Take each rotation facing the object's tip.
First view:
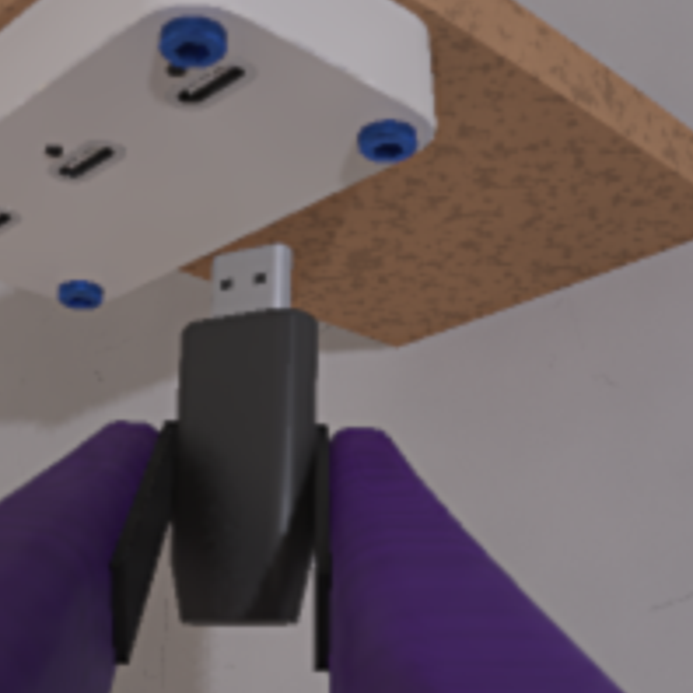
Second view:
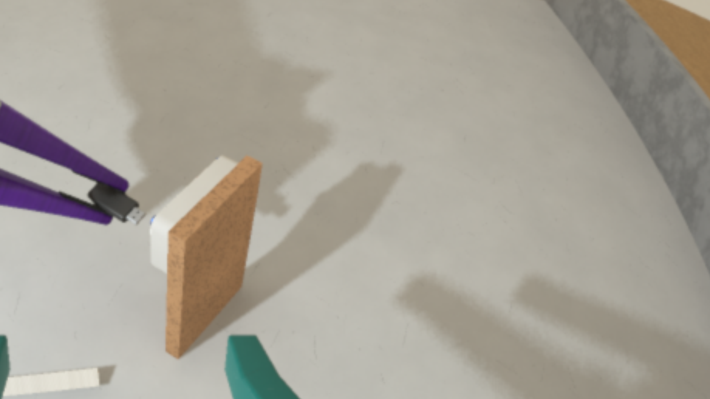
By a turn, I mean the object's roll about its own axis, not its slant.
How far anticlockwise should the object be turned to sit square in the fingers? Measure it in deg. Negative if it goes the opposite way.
29
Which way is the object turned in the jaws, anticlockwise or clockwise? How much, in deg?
Clockwise, 29 deg
